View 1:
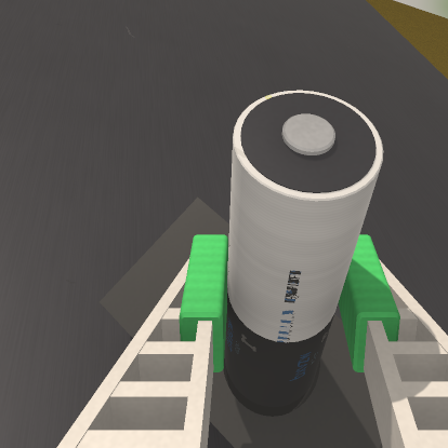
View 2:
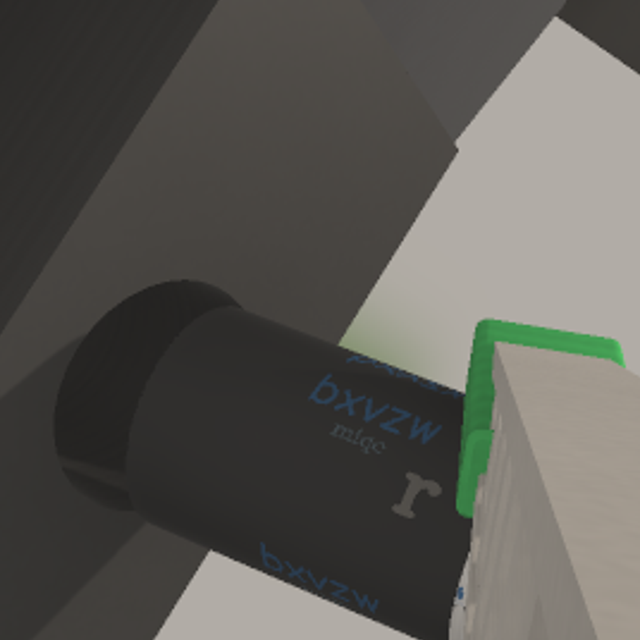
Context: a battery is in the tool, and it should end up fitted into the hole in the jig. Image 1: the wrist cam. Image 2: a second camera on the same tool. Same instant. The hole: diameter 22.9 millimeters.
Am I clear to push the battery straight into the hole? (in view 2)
No. Tilt the battery's back end 7.8 deg toward the bottom of the picture and 14.2 deg nearer to the camera, pivoting on its tip. Then guide it straight in.

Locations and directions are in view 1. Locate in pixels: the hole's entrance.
(271, 356)

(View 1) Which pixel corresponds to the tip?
(271, 354)

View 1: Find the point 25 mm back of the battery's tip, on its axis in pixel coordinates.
(280, 298)

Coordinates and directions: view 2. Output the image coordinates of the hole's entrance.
(165, 399)

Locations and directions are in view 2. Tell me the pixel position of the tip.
(197, 416)

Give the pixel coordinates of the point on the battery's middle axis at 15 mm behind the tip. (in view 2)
(343, 475)

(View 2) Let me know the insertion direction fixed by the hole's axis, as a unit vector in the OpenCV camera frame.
[-0.79, -0.43, 0.44]

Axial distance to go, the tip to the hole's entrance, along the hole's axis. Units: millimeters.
4.5 mm

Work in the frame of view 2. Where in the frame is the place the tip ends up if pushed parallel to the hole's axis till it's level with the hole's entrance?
(165, 397)

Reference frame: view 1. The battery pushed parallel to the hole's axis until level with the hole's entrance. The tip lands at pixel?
(270, 356)
